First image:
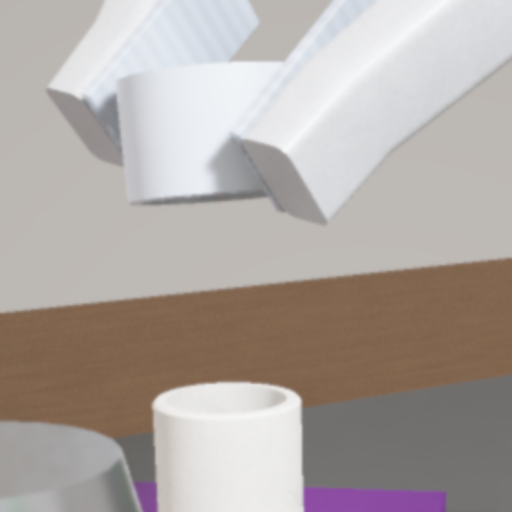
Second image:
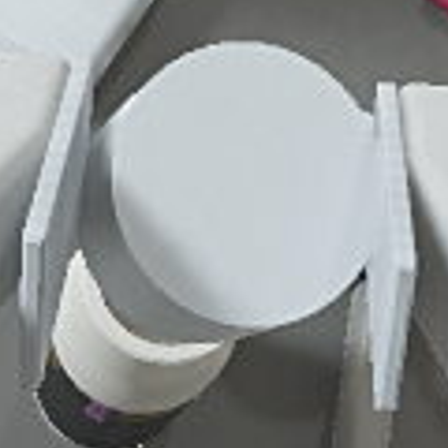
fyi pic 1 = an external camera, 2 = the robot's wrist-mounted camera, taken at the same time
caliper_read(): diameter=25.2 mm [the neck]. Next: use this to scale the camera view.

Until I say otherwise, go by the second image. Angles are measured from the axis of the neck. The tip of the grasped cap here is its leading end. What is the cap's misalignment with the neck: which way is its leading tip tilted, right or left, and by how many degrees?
Left, 8 degrees

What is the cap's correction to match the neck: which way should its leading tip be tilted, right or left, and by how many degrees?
Right, 8 degrees

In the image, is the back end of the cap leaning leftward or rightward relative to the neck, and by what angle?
Rightward, 8°

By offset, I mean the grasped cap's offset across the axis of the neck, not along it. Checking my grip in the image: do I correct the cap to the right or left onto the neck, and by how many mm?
Right, 0.7 mm

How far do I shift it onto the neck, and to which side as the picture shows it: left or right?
0.7 mm to the right

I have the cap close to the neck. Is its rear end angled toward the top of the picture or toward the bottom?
Bottom
